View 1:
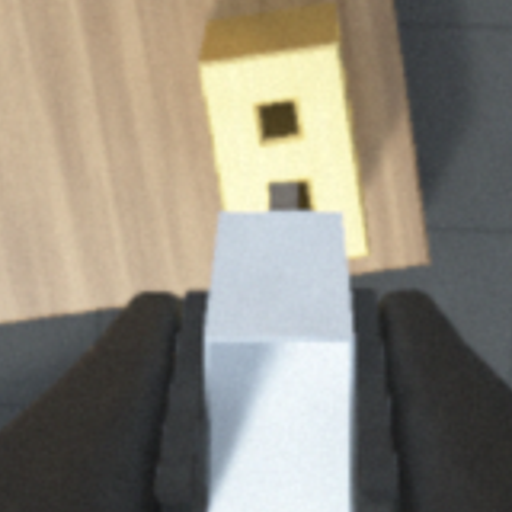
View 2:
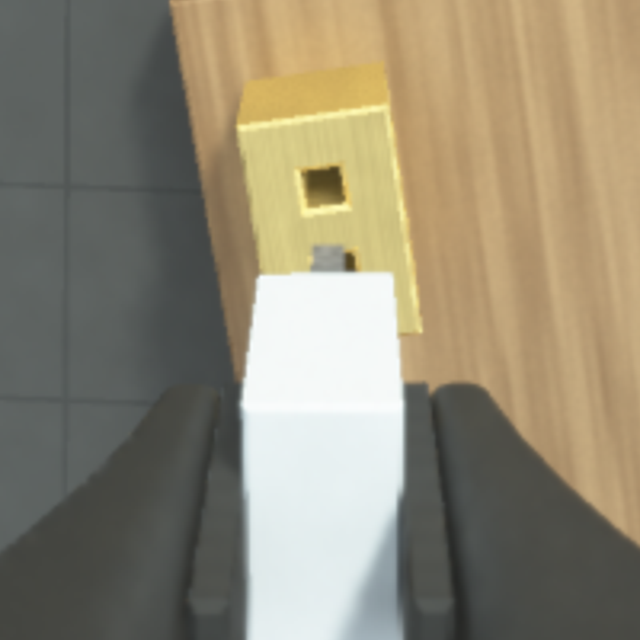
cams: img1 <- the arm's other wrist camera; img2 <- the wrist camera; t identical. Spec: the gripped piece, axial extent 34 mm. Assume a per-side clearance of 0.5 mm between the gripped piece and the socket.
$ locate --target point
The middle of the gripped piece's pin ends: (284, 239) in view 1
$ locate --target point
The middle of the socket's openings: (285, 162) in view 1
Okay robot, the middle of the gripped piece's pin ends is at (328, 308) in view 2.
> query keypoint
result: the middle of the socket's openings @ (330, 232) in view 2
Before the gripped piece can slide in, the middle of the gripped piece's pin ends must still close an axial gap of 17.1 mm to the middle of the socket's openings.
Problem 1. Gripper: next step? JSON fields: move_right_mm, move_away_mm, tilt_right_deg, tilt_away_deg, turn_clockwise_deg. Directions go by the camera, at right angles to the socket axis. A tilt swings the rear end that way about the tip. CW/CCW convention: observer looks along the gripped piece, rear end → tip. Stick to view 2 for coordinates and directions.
{"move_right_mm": 0.0, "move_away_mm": 0.3, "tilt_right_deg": 0, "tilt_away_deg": 0, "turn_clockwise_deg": -8}
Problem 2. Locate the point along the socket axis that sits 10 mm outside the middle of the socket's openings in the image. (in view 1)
(284, 203)
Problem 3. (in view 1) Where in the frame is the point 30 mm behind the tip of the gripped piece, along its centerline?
(280, 433)
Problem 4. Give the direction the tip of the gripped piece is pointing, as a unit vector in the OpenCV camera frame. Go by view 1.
[0.01, -0.20, 0.98]
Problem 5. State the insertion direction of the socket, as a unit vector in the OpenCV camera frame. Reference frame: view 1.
[0.01, -0.20, 0.98]
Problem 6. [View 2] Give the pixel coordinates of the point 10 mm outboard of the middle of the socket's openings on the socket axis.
(329, 276)
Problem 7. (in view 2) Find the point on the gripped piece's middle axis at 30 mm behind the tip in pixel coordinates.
(324, 510)
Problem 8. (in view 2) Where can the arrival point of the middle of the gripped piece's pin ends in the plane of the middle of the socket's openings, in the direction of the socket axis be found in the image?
(330, 229)
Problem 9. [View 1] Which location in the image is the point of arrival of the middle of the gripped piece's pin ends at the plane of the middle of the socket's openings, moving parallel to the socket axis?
(285, 164)
